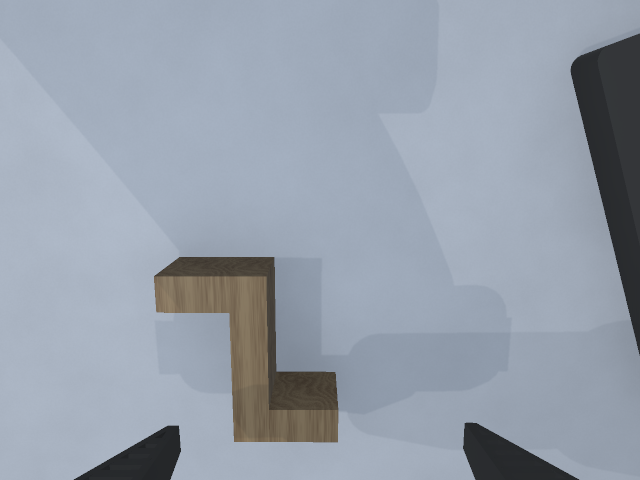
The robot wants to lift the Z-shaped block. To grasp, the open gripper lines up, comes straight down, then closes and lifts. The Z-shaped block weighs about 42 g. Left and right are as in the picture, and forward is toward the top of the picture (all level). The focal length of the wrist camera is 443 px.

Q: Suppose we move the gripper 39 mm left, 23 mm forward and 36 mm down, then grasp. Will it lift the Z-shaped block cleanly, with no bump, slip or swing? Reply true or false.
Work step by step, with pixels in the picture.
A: Open fingertips: (112, 339) and (351, 337)
Their height above the table: 25 mm
Way in: clear.
The fingers overlap it by 9 mm from their tips.
Width at the pads: 16 mm
Once gripped, the pads press on it head-on.
Weight: about 42 g
Center of mass: (255, 345), 7 mm horizontally from the middle of where it's gripped
The pads can hold that.
Answer: true

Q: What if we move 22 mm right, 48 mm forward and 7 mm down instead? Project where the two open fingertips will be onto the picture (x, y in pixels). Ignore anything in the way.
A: (239, 305) and (527, 302)

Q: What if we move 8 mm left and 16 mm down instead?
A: (172, 413) and (431, 410)
